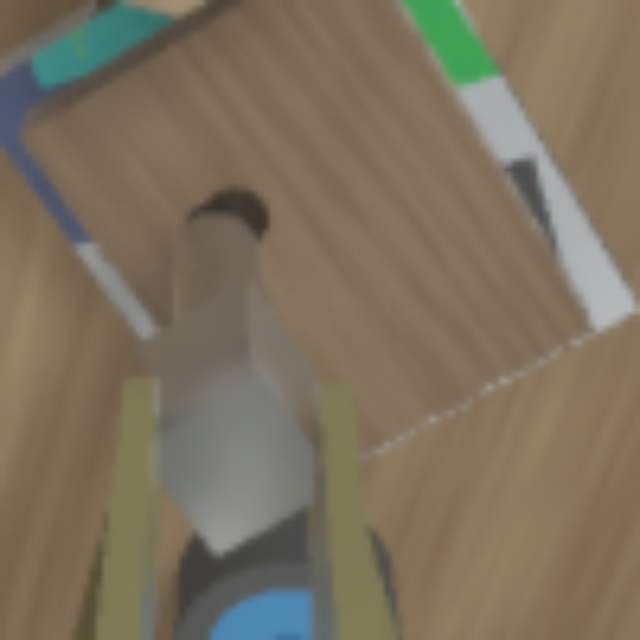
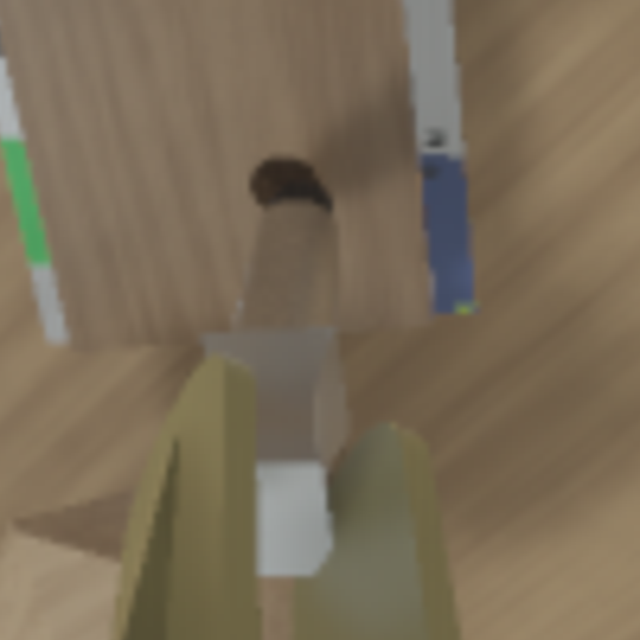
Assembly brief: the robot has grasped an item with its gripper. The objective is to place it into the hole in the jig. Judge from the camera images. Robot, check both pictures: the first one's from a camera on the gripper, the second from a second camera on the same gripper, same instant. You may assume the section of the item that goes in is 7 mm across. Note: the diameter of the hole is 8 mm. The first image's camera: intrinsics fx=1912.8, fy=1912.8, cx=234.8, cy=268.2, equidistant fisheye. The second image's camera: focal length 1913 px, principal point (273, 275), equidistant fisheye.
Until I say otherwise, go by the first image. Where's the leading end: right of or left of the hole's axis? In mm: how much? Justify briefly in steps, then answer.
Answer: Leading end at (213, 228), hole at (234, 218)
Gap along the axis ≈ 2.6 mm
Pushed straight in, it lands at (213, 219)
Its miss has a component of 21.0 px left
Scale that way ≈ 8.68 px/mm
Offset = 21.0 / 8.68 = 2.4 mm
Answer: Left, 2.4 mm
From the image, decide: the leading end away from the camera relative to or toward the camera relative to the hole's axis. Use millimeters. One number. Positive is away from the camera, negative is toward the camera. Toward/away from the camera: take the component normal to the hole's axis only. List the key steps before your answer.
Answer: The first image: leading end at (213, 228), hole at (234, 218)
The second image: leading end at (303, 205), hole at (284, 185)
Let g be the gap along the axis, d the offset away from the first image's camera, and s the offset to the right in the first image
s ≈ -2.4 mm
In the first image it looks 1.1 mm out along the axis: 0.4 g + 0.92 d + 0.01 s = 1.1
In the second image it looks 2.1 mm out along the axis: 0.54 g - 0.78 d - 0.32 s = 2.1
Solving: g = 2.6 mm, d = 0.1 mm
Answer: 0.1
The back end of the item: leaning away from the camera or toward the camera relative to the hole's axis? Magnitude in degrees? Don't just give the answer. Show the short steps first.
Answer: Leading end at (213, 228)
50 mm back along its center line: (236, 448)
If it were straight, that would be at (208, 452)
The difference has a component of 3.4 px toward the camera
At about 9.5 px/mm, that's 3.4 / 9.5 = 0.4 mm
Its back end leans asin(0.4 / 50) = 0° that way
Answer: 0°
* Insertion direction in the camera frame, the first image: [0.00, -0.42, 0.91]
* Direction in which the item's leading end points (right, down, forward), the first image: [-0.05, -0.42, 0.91]
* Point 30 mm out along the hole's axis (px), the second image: (273, 346)
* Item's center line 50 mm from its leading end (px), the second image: (260, 496)
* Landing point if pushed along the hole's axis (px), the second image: (304, 192)
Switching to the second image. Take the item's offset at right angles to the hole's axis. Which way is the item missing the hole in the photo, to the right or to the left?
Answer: It's missing it to the right.
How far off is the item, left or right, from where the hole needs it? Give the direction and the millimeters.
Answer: 2.3 mm right
